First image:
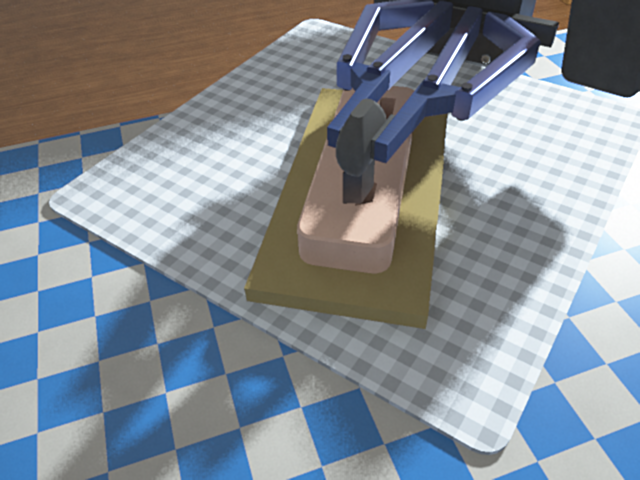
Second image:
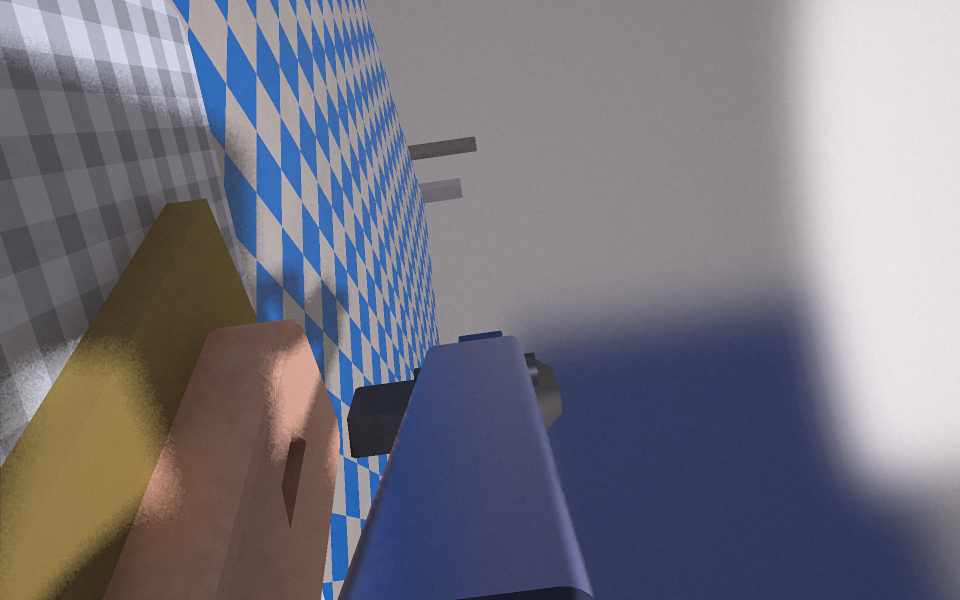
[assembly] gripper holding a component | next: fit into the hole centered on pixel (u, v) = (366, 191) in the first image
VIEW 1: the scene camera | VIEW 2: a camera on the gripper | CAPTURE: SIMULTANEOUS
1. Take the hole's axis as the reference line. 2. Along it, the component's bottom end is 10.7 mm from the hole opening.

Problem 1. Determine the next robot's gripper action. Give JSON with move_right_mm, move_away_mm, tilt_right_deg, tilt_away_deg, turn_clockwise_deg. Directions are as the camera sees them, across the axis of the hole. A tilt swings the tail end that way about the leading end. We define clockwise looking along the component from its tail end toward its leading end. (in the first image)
{"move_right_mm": 3.0, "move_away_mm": 12.9, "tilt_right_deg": 0, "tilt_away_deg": 0, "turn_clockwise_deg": -16}
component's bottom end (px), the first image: (360, 192)
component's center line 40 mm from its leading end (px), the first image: (362, 114)
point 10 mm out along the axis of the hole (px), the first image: (367, 175)
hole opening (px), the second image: (293, 470)
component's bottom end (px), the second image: (354, 416)
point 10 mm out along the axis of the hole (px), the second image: (344, 463)
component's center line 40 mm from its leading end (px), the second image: (543, 391)
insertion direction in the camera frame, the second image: [-0.99, 0.14, 0.02]
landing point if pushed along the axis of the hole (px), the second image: (304, 423)
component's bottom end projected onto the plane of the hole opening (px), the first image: (359, 210)
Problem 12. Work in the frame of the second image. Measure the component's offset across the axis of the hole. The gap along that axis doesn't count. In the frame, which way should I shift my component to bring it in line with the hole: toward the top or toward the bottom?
bottom
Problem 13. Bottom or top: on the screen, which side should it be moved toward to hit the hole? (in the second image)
bottom
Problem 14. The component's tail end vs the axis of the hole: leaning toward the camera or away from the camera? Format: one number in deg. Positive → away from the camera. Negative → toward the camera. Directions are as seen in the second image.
0
